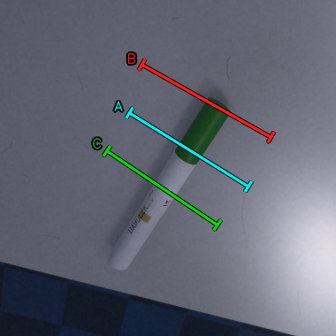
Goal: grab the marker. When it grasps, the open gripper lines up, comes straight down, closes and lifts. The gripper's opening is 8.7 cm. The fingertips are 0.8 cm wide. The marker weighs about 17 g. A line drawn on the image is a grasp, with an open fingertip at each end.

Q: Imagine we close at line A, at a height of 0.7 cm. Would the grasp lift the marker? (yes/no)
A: yes
